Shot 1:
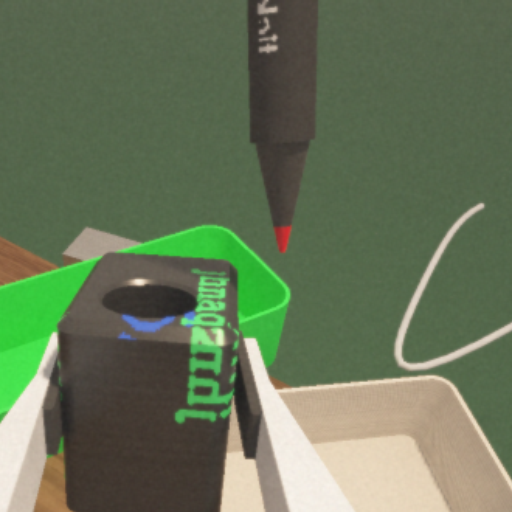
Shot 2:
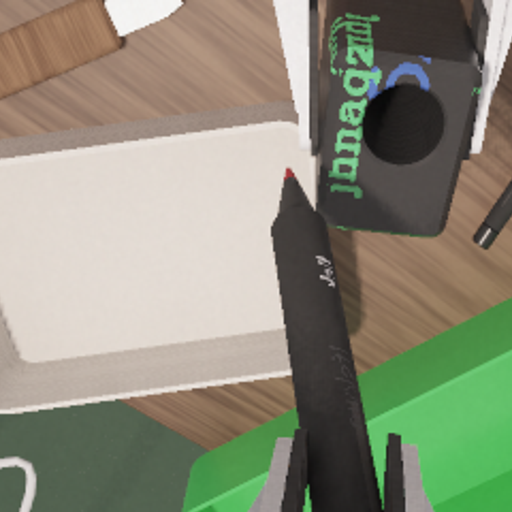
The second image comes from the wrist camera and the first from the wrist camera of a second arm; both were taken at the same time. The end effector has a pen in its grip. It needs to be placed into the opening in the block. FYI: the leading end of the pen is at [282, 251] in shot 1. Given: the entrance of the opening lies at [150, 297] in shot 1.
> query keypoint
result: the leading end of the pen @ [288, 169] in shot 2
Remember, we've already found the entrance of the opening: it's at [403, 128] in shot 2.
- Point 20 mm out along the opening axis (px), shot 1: [153, 175]
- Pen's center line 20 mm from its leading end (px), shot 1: [282, 127]
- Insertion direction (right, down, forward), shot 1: [-0.04, 0.88, 0.48]
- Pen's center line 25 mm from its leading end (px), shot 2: [303, 256]
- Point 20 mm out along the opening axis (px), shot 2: [411, 185]
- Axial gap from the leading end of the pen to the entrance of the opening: 7.2 mm
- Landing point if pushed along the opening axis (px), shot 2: [288, 149]
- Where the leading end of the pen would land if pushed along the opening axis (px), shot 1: [277, 291]
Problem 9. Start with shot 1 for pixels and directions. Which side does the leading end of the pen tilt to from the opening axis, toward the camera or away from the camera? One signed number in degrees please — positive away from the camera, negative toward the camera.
-4
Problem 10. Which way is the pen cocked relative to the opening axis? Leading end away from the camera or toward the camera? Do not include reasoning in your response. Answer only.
Toward
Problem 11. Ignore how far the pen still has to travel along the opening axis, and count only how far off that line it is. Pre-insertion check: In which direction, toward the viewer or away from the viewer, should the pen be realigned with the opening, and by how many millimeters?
Toward the viewer, 7.2 mm
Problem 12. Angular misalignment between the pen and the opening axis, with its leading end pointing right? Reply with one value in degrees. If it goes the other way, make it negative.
7
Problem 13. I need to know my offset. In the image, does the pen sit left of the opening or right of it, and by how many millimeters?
Right of it, 21.8 mm
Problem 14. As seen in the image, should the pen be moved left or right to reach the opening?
Left
